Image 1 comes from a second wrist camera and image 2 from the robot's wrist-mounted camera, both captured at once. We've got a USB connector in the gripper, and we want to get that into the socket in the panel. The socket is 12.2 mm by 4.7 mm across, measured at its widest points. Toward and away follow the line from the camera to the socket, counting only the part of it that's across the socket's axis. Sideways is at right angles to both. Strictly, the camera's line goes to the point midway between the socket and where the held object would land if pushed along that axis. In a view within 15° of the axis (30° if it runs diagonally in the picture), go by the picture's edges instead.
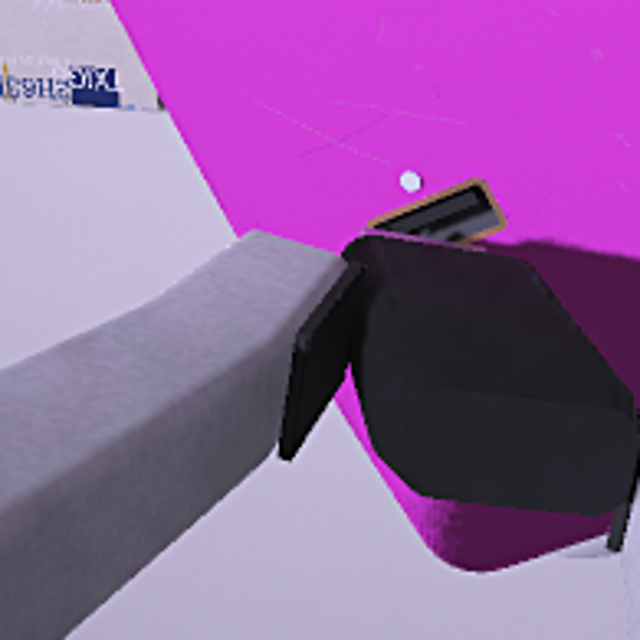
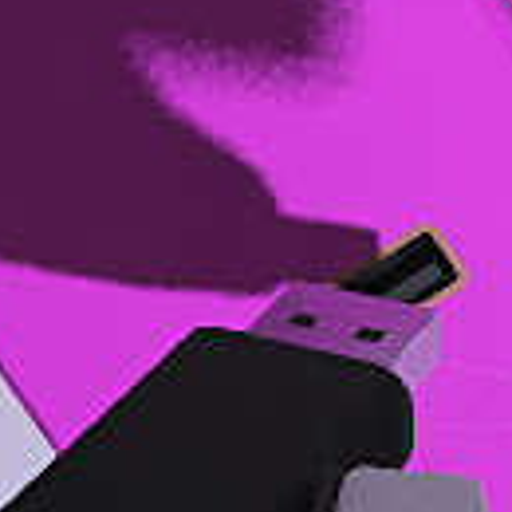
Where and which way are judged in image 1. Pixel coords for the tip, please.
(420, 259)
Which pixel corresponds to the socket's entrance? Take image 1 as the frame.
(436, 224)
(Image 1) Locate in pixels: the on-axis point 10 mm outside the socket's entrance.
(415, 267)
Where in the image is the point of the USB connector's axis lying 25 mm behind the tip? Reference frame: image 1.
(458, 335)
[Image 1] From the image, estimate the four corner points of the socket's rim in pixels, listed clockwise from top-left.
(371, 225), (479, 182), (501, 223), (394, 265)
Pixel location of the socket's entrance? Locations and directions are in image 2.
(381, 294)
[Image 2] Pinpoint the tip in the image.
(367, 319)
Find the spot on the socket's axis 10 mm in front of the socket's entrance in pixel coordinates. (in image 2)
(365, 327)
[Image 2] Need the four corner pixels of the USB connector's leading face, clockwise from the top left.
(295, 278), (442, 309), (441, 361), (296, 329)
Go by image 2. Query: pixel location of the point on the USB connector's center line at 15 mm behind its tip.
(280, 415)
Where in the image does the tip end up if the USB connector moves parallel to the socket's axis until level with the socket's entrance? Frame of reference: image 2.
(380, 293)
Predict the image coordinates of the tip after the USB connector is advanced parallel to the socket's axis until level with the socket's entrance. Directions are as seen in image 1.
(436, 225)
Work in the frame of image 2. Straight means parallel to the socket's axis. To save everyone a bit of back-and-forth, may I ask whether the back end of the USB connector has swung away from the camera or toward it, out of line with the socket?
Away
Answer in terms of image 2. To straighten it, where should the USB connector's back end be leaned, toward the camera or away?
It should be leaned toward the camera.
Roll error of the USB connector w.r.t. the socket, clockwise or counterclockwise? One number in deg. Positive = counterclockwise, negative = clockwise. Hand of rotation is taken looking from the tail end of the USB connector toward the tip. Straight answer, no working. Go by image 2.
-38
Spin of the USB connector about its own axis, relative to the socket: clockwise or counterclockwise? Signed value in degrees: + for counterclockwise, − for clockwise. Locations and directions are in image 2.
-38
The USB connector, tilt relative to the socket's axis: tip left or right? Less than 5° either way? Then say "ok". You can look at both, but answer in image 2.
right
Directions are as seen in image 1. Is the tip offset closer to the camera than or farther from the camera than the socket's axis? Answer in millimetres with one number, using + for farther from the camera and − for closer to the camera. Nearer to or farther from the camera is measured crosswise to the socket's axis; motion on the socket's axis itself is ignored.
0
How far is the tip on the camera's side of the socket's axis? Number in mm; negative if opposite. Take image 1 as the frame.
0
